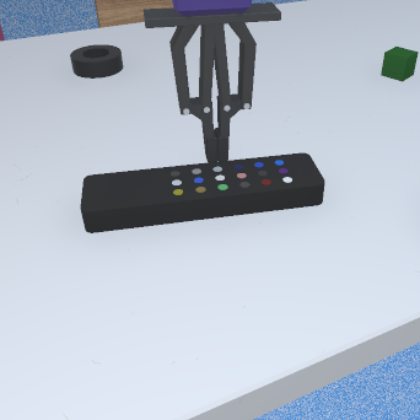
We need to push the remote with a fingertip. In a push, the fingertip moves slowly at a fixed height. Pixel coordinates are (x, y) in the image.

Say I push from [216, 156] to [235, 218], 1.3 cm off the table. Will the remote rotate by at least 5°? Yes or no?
Yes
